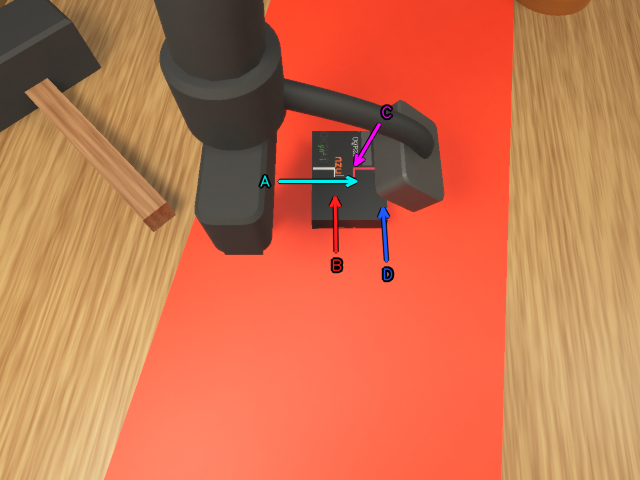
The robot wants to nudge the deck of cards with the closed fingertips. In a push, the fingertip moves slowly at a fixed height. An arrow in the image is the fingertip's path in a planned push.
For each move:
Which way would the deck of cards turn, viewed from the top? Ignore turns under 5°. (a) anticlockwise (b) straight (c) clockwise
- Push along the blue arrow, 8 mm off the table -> a
